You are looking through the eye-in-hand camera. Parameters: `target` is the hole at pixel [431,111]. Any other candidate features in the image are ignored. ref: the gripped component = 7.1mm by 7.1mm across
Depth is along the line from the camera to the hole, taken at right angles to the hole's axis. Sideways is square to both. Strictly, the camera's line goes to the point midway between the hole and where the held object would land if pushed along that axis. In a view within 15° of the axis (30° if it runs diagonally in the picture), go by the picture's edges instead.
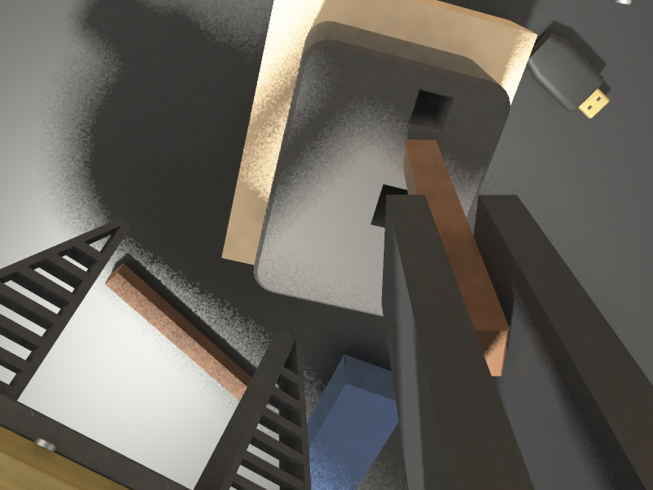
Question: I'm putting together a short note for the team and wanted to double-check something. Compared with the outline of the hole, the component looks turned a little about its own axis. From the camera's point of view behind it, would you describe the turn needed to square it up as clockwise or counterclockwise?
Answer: Clockwise
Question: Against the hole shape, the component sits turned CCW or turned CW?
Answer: CCW
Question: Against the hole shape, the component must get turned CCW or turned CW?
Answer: CW
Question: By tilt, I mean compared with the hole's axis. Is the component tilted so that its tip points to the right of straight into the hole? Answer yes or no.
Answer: yes
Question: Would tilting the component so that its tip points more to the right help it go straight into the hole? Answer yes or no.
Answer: no
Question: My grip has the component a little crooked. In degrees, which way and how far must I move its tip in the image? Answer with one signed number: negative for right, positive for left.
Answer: 1.8°
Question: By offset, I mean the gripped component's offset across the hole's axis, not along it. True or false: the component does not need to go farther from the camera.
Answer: True
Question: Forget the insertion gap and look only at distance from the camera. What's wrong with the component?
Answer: Too far from the camera.
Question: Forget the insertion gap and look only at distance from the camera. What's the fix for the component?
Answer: Move it toward the camera.
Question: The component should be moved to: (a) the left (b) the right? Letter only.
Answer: b
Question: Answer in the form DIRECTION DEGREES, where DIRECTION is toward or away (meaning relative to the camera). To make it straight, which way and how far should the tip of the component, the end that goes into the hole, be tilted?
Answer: toward 1.9
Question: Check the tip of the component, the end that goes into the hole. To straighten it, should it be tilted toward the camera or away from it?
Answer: Toward the camera
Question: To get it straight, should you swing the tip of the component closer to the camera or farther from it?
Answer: closer
